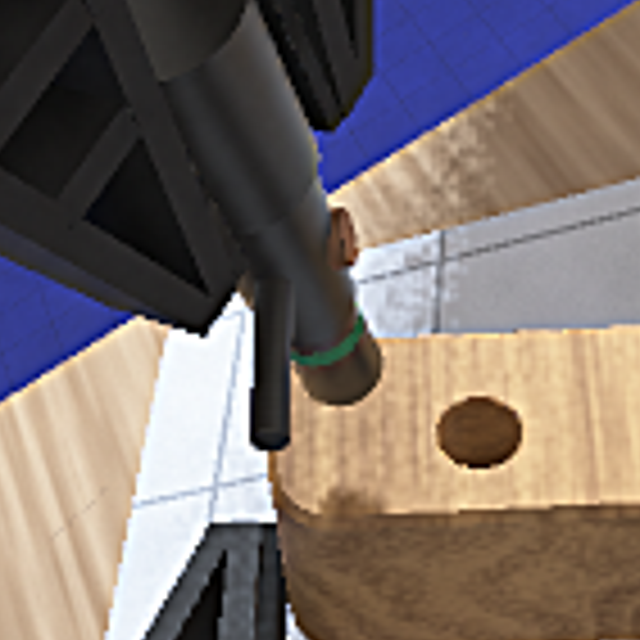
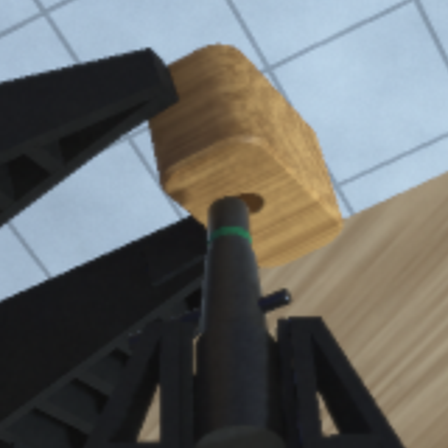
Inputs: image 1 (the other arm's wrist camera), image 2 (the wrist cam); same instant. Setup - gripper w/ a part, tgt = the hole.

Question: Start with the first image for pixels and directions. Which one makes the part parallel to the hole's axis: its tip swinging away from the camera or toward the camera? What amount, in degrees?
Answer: Toward, 3°
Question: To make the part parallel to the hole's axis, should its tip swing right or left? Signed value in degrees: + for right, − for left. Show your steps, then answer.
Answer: Tip at [345, 374]
30 mm back along its center line: [182, 62]
If it were straight, that would be at [305, 21]
The difference has a component of 125.0 px left
At about 19.67 px/mm, that's 125.0 / 19.67 = 6.4 mm
Its rear end leans asin(6.4 / 30) = 12° that way, so its tip points right
Final answer: -12
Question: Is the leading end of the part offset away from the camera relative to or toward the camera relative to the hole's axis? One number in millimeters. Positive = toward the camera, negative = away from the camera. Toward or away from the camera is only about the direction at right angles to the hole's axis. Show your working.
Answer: The first image: tip at [345, 374], hole at [479, 432]
The second image: tip at [228, 209], hole at [243, 206]
Let g be the gap along the axis, d the offset away from the first image's camera, and s the offset to the right in the first image
s ≈ -8.2 mm
In the first image it looks 3.9 mm out along the axis: 0.58 g + 0.81 d + 0.04 s = 3.9
In the second image it looks -0.1 mm out along the axis: 0.83 g - 0.21 d + 0.51 s = -0.1
Solving: g = 5.3 mm, d = 1.4 mm
Final answer: -1.4
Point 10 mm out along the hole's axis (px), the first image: [476, 335]
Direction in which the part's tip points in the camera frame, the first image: [0.23, 0.62, 0.75]
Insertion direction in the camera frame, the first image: [0.02, 0.69, 0.72]
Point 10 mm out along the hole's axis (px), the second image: [259, 270]
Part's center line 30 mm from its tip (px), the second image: [238, 420]
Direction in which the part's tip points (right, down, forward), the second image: [-0.04, -0.65, 0.76]
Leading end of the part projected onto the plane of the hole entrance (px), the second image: [219, 175]
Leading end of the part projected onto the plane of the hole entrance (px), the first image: [350, 424]
